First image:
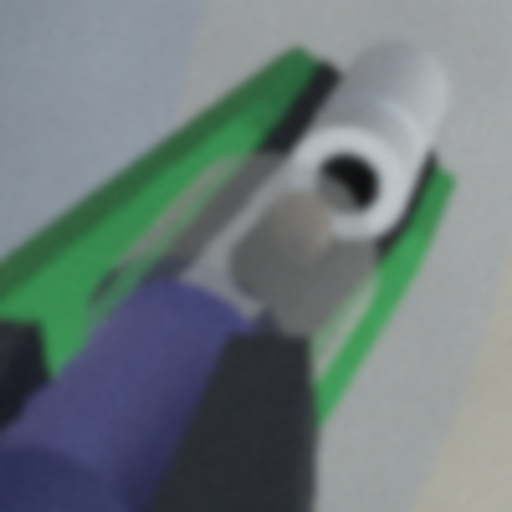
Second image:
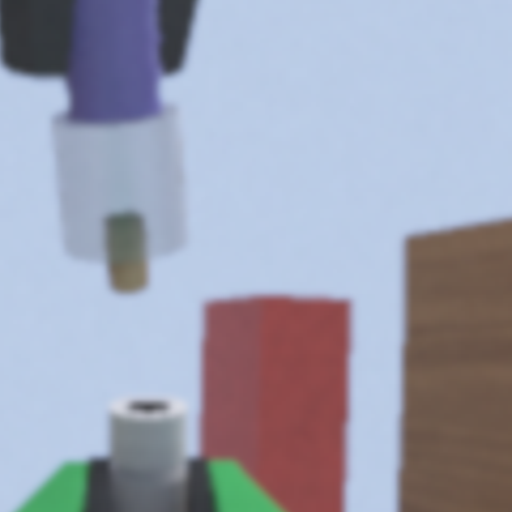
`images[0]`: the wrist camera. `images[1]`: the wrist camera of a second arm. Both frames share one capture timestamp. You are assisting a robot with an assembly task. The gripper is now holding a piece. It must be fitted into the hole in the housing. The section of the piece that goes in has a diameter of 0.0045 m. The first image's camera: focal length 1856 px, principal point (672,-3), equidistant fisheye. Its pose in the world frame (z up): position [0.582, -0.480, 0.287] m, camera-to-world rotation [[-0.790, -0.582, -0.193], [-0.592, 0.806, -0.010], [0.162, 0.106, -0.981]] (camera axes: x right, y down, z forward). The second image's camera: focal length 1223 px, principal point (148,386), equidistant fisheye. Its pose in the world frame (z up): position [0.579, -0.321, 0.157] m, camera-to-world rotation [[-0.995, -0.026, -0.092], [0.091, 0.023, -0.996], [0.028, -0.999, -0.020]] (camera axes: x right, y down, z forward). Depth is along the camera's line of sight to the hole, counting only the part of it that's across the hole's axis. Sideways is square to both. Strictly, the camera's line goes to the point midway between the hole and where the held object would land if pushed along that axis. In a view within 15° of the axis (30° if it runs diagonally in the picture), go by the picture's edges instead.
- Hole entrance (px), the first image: (347,183)
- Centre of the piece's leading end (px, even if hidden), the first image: (304,216)
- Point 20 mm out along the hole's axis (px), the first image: (290,295)
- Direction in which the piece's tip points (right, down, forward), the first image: [0.17, -0.32, 0.93]
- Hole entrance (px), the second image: (148,406)
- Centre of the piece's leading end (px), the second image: (129,288)
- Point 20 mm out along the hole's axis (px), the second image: (148,227)
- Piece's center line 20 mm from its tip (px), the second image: (115,109)
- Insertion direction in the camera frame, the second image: [0.00, 0.97, 0.26]
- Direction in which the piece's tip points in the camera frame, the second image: [0.07, 0.91, 0.40]
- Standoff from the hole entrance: 13.0 mm
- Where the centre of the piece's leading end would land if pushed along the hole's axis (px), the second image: (130,402)
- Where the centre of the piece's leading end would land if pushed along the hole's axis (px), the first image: (341,149)

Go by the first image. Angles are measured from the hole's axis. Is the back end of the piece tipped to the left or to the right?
left

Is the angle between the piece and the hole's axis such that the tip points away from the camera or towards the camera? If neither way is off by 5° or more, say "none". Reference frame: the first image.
Towards

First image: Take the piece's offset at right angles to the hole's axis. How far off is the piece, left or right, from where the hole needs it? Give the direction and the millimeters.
1.6 mm left

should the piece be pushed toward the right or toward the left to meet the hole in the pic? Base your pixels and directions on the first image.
toward the right

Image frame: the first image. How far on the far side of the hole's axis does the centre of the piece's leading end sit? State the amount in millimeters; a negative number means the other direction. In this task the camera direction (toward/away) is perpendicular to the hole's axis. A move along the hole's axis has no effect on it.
-2.2

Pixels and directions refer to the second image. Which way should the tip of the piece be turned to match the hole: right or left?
Left
